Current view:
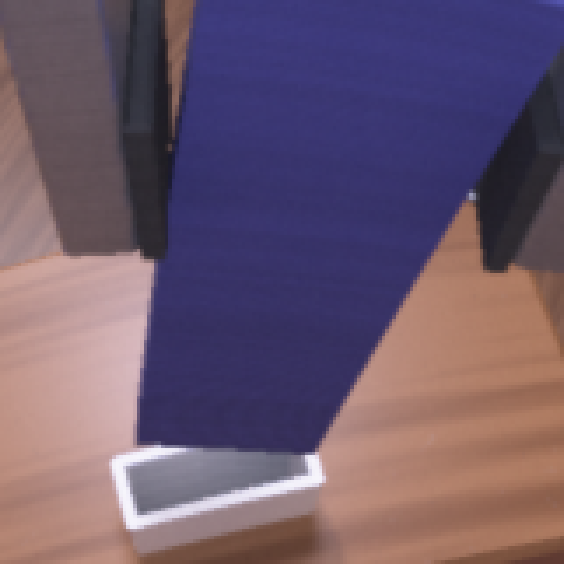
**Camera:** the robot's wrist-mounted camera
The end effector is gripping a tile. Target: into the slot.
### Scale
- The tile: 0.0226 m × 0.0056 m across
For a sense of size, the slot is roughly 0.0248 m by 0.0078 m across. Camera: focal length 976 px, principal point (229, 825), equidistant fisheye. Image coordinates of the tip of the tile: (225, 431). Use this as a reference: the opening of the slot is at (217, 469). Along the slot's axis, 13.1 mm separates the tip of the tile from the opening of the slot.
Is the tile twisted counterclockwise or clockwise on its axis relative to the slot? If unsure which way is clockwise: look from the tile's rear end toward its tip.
clockwise
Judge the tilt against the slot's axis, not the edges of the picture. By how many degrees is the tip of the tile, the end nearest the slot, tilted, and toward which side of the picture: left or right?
8° to the left
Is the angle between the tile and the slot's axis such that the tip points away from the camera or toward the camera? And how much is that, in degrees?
toward, 2 degrees
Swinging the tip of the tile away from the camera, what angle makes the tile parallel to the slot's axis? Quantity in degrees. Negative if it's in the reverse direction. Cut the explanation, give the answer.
2
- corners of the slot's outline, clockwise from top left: (123, 466), (295, 425), (310, 474), (136, 516)
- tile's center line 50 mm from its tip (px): (310, 186)
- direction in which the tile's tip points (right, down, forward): [-0.14, 0.03, 0.99]
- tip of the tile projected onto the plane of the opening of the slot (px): (225, 467)
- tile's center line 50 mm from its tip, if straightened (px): (222, 196)
